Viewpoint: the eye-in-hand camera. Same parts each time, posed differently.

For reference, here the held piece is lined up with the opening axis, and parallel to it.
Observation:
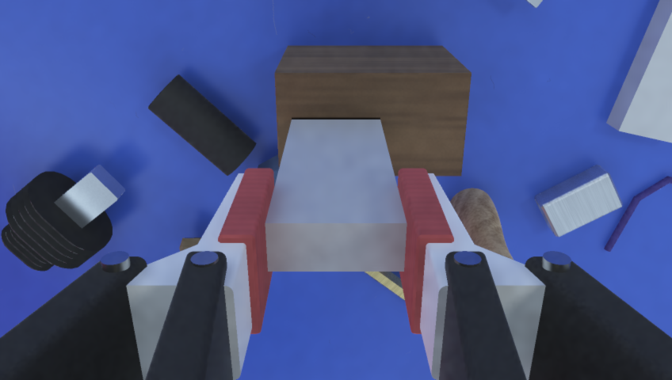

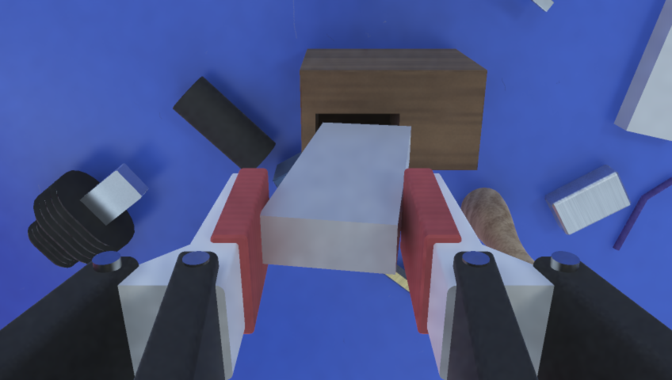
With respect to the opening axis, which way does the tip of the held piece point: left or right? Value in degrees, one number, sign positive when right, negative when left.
9
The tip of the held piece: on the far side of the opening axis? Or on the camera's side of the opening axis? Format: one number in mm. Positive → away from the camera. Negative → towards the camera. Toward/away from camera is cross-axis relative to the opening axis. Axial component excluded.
1
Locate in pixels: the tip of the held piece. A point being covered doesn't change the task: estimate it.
(366, 141)

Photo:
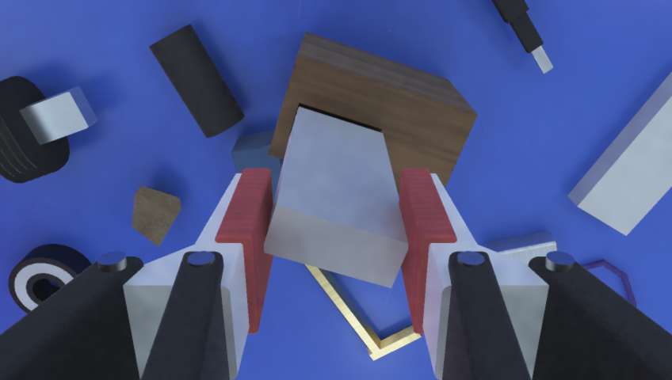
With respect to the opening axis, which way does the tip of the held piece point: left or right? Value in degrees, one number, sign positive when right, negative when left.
0
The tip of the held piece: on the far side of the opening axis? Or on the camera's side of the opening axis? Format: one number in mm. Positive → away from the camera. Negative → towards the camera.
0
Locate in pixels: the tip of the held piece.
(335, 135)

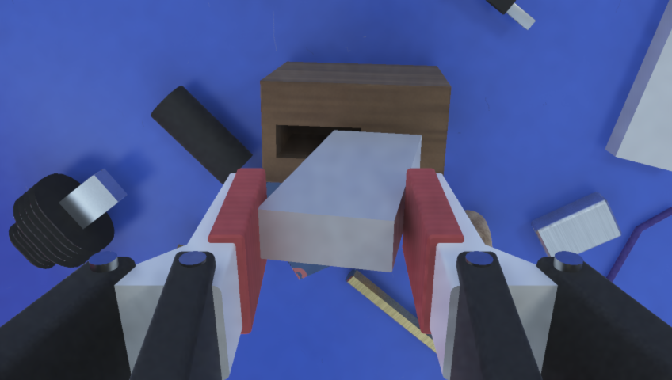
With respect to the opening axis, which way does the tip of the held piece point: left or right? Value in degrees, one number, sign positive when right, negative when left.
8
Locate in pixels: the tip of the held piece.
(376, 149)

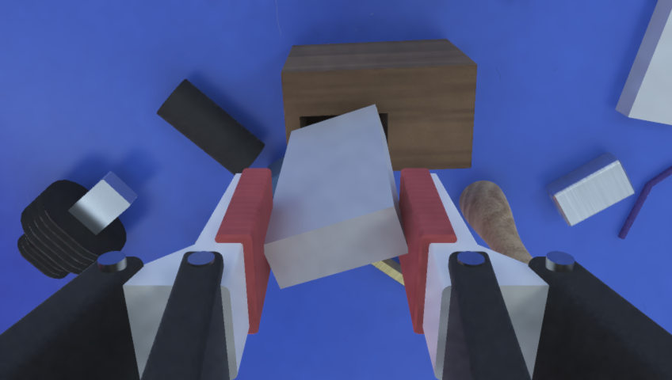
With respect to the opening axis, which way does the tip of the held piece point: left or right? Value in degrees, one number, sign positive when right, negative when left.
1
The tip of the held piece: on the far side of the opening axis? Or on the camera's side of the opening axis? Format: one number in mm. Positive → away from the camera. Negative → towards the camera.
0
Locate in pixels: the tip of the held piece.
(338, 133)

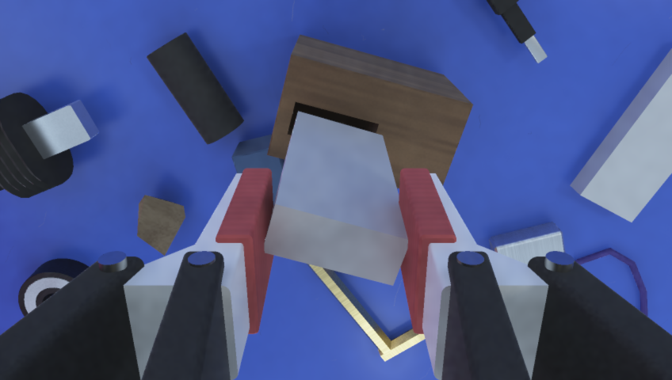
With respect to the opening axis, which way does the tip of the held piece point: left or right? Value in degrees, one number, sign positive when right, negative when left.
0
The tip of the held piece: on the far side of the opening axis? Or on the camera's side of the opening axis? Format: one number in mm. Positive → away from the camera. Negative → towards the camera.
2
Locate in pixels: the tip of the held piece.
(335, 139)

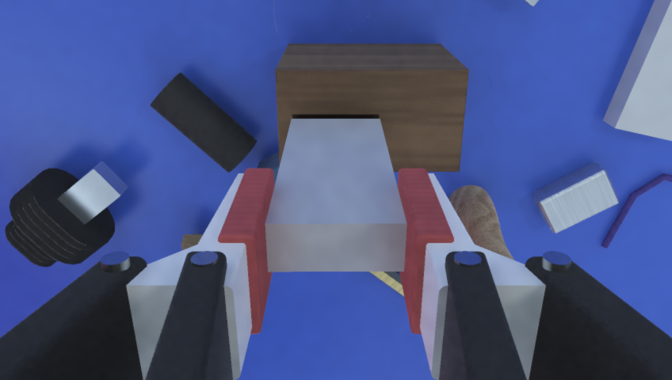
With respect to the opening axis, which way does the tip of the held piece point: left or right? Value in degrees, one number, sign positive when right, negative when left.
0
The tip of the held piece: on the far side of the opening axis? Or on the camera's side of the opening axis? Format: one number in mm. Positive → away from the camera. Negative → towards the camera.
0
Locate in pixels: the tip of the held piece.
(335, 135)

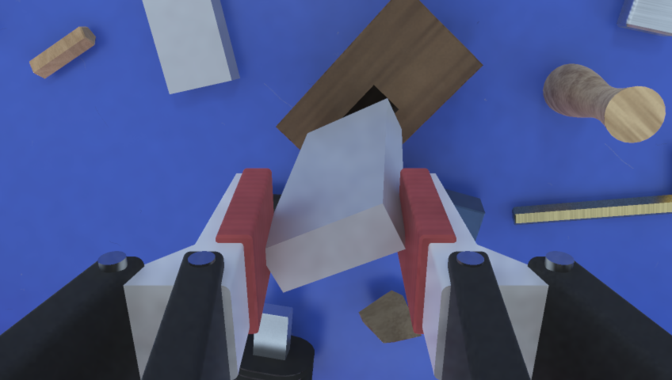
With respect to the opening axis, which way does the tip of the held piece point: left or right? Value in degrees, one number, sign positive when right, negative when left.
-3
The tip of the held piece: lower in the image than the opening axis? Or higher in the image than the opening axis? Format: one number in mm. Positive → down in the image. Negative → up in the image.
0
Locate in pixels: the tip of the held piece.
(354, 131)
